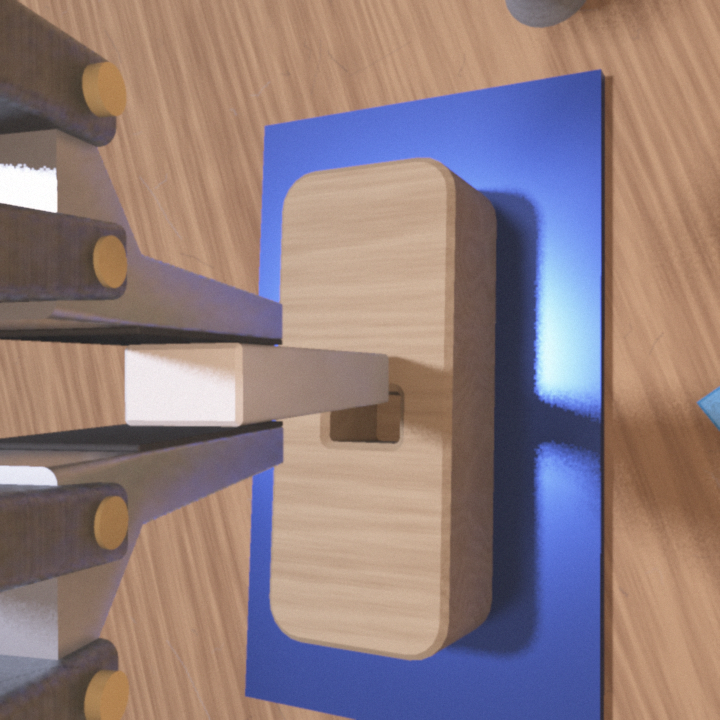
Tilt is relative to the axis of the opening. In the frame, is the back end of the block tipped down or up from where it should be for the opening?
down

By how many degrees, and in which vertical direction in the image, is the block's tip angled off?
3° up

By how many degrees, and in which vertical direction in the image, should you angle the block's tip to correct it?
3° down

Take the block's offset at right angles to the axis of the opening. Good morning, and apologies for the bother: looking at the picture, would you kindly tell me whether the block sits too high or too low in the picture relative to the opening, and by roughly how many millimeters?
Too high, by 8.6 mm

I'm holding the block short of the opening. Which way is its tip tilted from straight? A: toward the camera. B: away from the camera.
B

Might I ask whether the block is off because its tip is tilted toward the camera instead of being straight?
No

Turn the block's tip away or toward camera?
toward

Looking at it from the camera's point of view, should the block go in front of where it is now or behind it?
front

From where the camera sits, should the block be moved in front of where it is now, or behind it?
in front

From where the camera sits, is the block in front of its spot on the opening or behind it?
behind
